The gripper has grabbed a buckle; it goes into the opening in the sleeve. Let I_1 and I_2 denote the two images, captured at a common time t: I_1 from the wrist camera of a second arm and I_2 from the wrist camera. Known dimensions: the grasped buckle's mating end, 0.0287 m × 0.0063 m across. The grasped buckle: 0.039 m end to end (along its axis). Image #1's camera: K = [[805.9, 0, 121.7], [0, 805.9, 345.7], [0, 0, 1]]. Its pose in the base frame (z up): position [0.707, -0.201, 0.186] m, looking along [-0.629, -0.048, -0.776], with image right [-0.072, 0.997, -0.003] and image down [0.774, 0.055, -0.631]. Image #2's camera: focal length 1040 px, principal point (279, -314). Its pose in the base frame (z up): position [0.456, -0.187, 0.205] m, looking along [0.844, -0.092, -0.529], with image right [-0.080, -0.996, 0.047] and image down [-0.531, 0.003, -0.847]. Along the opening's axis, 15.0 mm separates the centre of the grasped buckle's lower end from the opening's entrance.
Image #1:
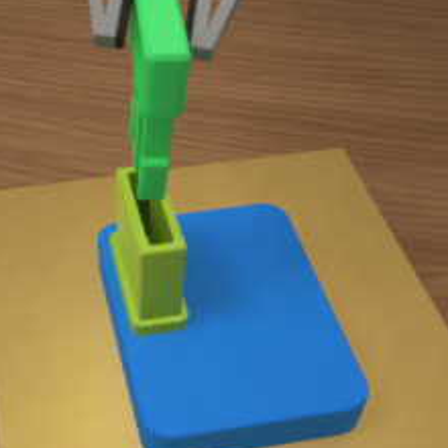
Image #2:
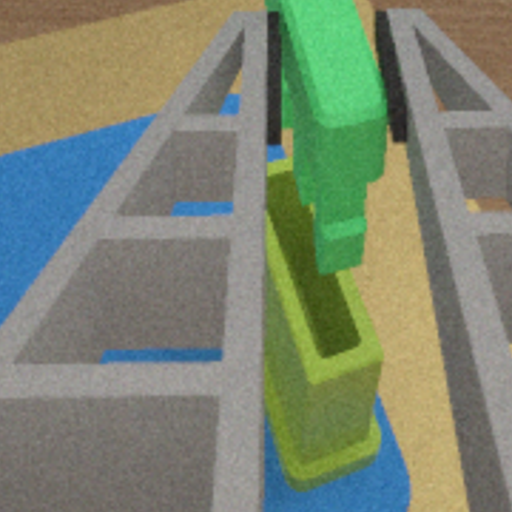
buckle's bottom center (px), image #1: (146, 165)
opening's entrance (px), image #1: (149, 206)
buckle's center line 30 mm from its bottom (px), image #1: (157, 53)
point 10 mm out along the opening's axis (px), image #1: (150, 175)
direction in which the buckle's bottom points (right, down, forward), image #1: [-0.05, 0.63, 0.77]
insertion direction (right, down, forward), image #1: [0.00, 0.63, 0.78]
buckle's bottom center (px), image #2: (317, 185)
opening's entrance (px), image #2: (306, 257)
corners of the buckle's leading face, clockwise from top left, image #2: (278, 115), (316, 107), (363, 265), (319, 275)
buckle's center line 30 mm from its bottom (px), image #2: (320, 54)
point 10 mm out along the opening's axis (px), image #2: (310, 219)
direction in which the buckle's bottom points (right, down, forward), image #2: [0.01, 0.84, 0.54]
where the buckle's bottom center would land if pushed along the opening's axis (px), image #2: (311, 242)
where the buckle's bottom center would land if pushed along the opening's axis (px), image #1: (145, 211)
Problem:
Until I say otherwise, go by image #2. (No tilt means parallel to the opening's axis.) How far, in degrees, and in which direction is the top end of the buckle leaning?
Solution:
3° to the left
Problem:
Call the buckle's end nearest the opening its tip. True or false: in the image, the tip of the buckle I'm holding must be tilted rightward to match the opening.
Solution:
False
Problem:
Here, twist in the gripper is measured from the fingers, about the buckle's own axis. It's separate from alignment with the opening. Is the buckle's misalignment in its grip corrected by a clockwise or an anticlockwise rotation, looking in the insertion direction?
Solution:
Clockwise
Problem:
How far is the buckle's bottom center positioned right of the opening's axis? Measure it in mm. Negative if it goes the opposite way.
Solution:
1
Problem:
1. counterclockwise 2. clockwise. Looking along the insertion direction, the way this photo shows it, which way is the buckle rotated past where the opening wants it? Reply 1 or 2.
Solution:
2
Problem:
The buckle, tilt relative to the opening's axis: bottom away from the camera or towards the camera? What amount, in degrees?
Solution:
away, 1°
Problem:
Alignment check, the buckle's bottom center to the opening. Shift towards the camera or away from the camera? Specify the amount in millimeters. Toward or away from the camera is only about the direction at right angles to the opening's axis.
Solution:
towards, 2 mm
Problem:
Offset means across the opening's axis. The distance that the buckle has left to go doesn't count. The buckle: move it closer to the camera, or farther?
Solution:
Closer
